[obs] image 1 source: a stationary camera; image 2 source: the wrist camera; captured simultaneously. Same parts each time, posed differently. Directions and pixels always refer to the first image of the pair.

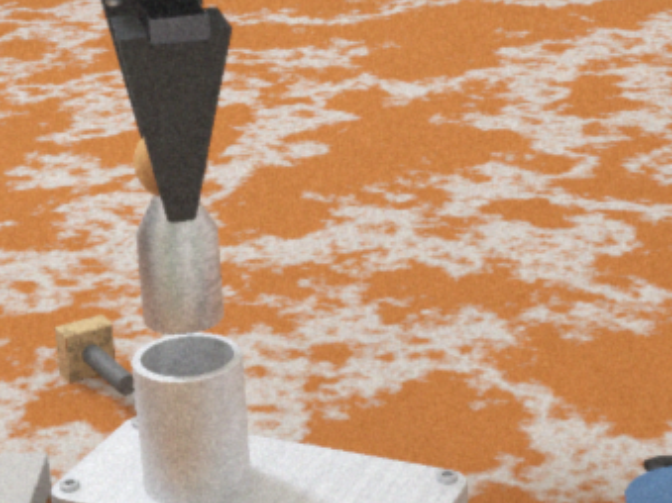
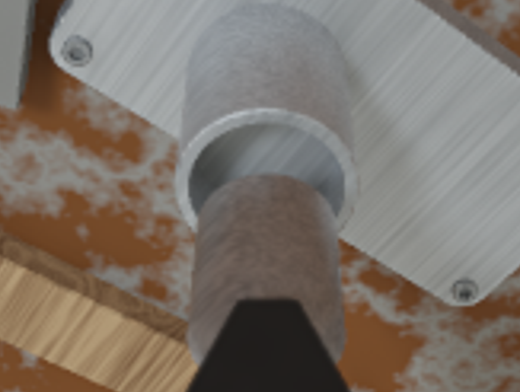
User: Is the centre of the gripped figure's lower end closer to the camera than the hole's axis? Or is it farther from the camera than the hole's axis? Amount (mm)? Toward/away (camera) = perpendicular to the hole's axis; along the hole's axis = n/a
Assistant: 0.0 mm
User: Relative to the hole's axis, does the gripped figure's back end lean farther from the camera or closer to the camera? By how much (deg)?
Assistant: 0.0°
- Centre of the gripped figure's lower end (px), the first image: (183, 318)

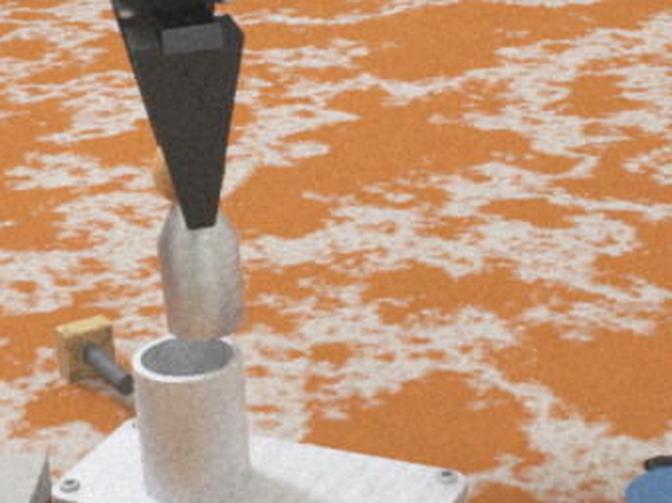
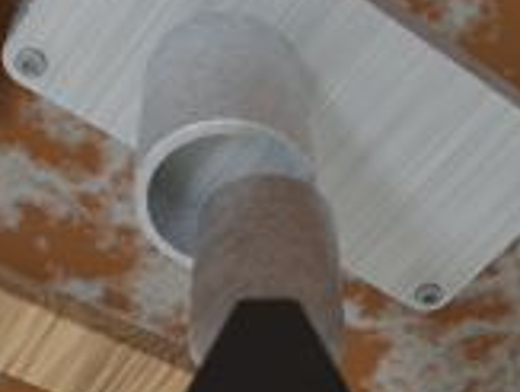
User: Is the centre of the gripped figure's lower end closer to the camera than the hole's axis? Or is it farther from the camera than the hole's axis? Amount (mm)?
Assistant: Farther, 0.9 mm
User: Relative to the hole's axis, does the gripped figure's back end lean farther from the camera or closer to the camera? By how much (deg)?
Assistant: Closer, 0.1°
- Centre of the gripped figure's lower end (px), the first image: (207, 324)
